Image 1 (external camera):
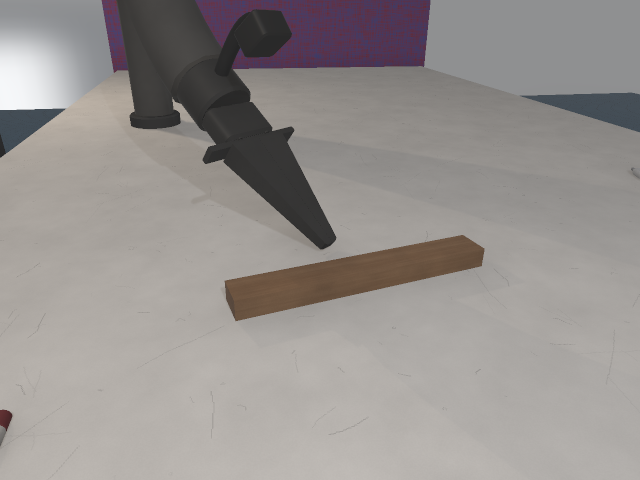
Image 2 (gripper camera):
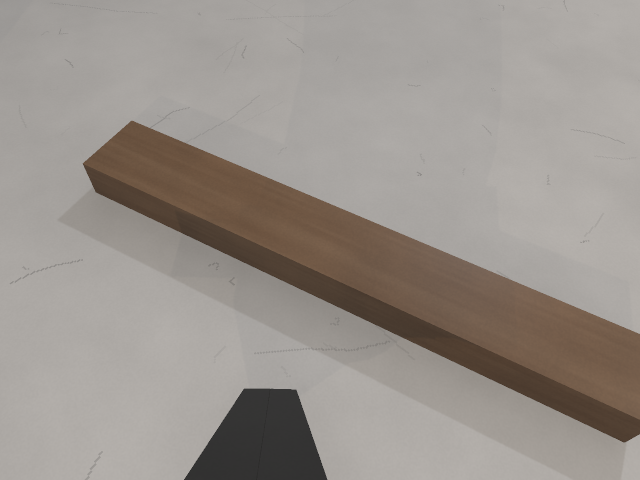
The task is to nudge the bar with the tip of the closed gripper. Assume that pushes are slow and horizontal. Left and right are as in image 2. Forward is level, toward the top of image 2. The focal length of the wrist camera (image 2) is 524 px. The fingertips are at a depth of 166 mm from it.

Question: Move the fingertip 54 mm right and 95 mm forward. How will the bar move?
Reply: It slides, and turns counterclockwise by about 30° (seen from above).
